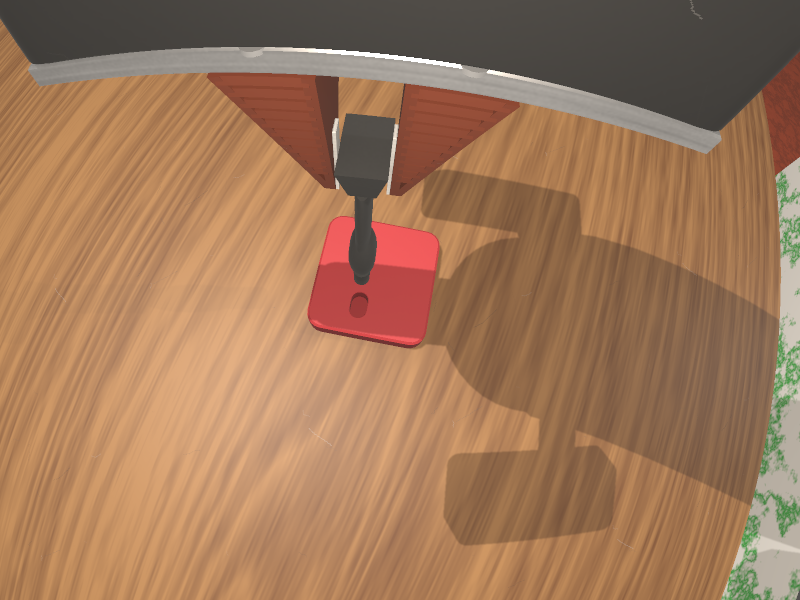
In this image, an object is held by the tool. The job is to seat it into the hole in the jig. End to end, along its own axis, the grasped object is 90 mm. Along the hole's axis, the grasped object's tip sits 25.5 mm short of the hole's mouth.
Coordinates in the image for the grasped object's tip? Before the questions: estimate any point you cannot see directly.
(362, 273)
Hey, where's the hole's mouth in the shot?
(358, 304)
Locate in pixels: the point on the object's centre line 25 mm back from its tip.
(362, 250)
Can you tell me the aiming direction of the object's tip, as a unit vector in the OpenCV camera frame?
[-0.09, 0.29, 0.95]
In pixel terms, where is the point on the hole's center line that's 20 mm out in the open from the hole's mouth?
(358, 291)
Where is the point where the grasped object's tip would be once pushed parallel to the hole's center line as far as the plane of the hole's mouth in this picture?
(361, 291)
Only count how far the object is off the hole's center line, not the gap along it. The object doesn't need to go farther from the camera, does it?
No, it doesn't.
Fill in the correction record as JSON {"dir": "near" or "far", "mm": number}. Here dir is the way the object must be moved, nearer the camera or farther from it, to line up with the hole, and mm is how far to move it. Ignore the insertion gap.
{"dir": "near", "mm": 6.5}
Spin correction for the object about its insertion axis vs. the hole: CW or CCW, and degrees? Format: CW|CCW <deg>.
CW 5
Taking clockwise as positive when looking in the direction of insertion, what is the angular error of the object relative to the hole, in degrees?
-5°
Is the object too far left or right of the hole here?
right
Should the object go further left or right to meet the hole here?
left
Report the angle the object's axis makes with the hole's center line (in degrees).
0
